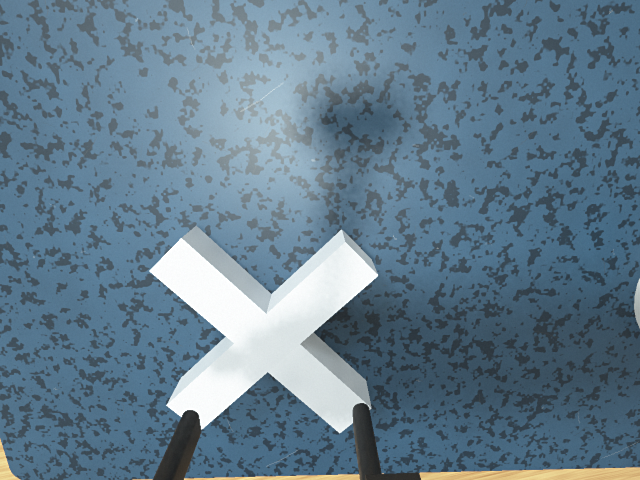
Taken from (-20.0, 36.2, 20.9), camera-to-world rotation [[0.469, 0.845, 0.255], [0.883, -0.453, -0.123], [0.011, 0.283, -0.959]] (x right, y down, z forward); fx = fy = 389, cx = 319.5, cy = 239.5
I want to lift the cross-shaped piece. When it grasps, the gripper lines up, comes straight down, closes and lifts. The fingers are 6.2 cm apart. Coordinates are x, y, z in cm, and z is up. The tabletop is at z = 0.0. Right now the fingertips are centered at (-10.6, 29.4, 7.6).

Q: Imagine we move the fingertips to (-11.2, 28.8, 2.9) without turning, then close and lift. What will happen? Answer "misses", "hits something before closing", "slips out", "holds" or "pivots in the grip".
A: misses
